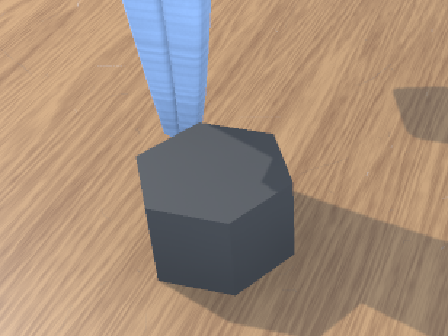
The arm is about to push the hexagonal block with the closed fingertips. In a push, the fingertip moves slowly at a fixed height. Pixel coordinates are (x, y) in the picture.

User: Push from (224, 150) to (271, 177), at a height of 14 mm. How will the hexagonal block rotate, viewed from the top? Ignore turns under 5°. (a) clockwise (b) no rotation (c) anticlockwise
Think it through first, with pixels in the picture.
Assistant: In the picture, it goes mostly right.
The center of mass is at (216, 206). Projected to the push's height, it's at (217, 213).
The push's line passes above the center of mass.
Pushing right, above the center of mass, turns it clockwise.
Answer: a
